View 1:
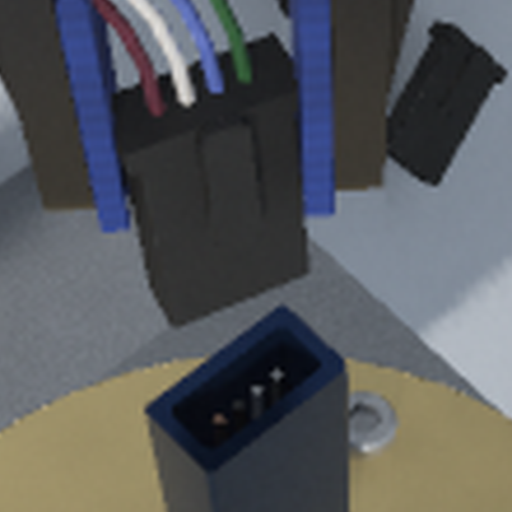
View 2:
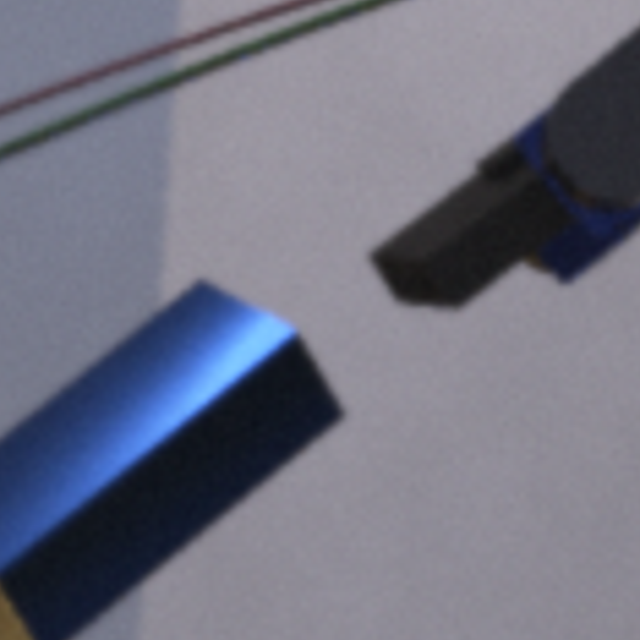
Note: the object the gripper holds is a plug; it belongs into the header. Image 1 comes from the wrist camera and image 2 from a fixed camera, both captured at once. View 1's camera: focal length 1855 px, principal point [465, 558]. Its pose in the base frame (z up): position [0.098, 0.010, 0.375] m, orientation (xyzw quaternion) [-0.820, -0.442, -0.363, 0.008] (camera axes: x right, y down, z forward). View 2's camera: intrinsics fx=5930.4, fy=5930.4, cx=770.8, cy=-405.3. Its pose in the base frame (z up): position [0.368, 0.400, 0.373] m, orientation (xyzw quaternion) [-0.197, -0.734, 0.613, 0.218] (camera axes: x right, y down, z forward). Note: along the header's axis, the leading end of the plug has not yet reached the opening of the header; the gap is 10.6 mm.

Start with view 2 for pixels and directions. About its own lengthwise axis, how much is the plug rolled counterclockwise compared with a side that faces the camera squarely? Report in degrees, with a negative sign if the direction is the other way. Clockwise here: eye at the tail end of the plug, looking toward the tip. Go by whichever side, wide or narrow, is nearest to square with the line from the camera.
15
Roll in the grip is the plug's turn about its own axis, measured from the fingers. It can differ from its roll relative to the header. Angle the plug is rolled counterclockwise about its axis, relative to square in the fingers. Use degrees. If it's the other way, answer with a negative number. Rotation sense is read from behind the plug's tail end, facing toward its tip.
21
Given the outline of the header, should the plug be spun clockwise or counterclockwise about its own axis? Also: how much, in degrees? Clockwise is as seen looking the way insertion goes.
counterclockwise, 16°
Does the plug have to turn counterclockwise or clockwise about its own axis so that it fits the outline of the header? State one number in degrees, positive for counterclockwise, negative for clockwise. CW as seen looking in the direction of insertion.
16
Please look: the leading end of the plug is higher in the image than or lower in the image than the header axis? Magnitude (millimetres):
lower, 2.6 mm
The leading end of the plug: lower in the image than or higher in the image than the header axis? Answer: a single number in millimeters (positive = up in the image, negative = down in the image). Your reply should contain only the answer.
-2.6
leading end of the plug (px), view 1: [230, 281]
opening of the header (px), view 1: [247, 387]
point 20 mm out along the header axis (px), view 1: [229, 233]
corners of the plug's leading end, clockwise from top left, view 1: [147, 286], [285, 231], [312, 275], [173, 332]
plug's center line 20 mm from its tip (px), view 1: [201, 93]
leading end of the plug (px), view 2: [410, 283]
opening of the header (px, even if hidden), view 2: [272, 346]
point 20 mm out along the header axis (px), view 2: [488, 173]
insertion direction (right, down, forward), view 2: [-0.73, 0.57, -0.38]
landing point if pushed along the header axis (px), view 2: [295, 376]
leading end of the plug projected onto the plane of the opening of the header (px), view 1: [239, 359]
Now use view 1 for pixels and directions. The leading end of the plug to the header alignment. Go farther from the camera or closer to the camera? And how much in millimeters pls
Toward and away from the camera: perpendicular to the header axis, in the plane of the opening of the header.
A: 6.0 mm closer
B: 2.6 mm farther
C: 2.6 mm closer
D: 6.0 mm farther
C
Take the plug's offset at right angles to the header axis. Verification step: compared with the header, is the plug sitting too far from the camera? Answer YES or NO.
YES
